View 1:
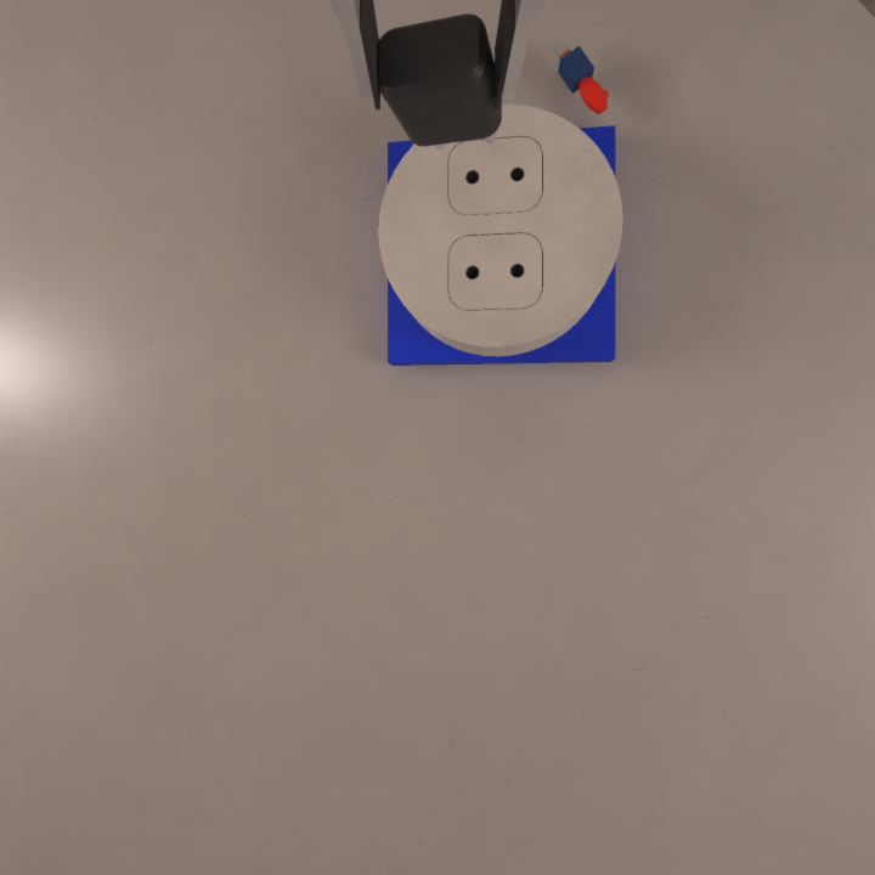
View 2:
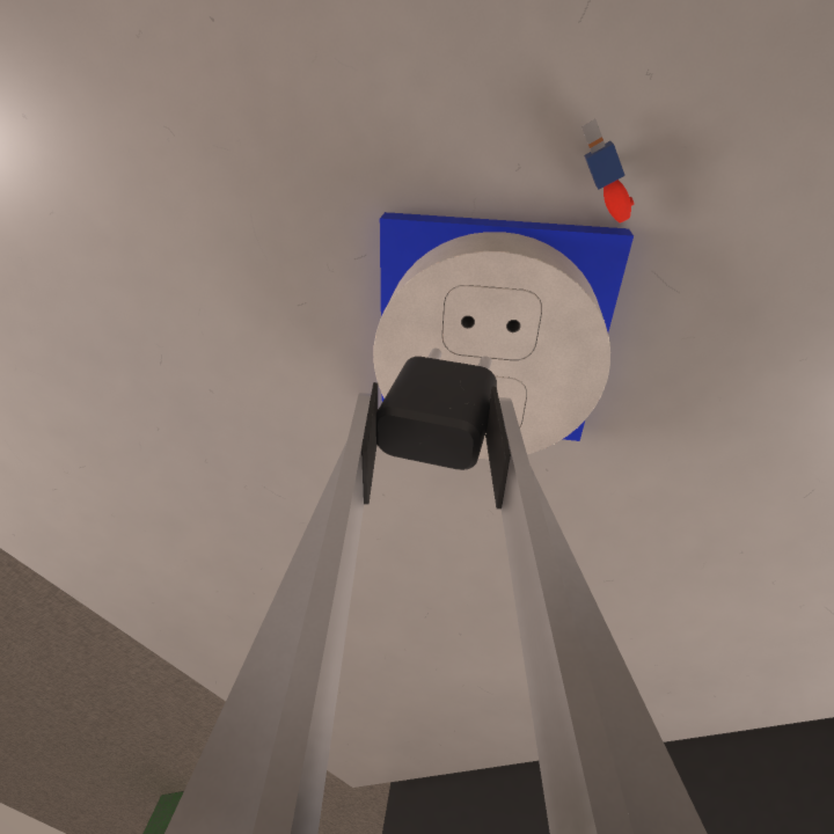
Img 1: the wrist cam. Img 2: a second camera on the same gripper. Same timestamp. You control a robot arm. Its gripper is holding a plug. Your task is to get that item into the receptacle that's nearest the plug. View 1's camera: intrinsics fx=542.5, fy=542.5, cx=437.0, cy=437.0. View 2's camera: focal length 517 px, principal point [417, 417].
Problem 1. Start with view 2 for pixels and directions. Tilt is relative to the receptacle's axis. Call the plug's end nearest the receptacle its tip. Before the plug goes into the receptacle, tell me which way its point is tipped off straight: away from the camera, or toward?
Toward

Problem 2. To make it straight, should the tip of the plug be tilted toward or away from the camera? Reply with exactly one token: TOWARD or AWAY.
AWAY

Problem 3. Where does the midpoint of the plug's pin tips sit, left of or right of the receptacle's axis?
left

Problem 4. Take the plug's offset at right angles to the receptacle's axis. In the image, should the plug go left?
No

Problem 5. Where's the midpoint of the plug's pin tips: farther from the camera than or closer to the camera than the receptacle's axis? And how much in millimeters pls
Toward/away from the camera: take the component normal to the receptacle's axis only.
farther, 1 mm

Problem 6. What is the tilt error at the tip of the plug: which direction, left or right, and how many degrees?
Right, 7°

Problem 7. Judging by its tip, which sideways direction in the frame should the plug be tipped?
Left

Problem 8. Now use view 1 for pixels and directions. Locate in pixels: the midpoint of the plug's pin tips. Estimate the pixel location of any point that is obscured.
[466, 141]

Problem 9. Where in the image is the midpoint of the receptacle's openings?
[494, 175]

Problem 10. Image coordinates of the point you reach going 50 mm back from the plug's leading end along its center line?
[429, 57]

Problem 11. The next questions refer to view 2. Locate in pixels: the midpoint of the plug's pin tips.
[461, 356]

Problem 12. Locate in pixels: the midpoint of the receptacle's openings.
[490, 324]

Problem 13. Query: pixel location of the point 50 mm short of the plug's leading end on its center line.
[426, 438]

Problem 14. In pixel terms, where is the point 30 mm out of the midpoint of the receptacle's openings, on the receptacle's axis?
[487, 357]

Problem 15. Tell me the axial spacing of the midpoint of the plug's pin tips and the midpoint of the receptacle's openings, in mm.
30 mm

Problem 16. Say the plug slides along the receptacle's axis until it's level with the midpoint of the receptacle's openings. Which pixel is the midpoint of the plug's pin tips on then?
[466, 323]

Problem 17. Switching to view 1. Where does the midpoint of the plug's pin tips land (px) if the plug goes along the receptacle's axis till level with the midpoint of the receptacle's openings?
[471, 178]

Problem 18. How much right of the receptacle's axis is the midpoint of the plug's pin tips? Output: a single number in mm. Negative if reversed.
-10
